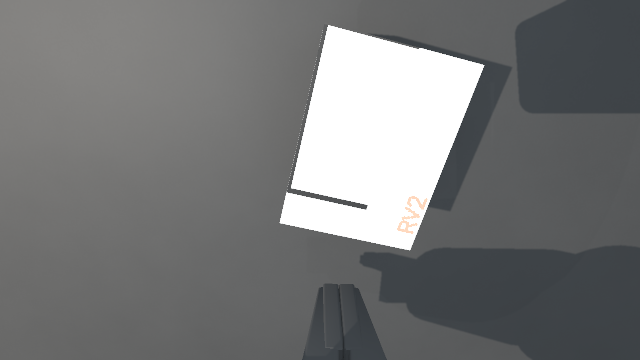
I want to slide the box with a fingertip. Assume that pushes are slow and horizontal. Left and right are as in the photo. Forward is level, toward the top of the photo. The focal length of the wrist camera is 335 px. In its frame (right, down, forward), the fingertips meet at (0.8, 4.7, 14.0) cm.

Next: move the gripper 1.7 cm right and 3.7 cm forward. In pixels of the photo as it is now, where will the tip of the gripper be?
(385, 212)

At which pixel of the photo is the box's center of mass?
(364, 134)

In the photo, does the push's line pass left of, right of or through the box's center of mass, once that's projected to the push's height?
Right of it

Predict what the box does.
It slides, and turns counterclockwise by about 10° (seen from above).
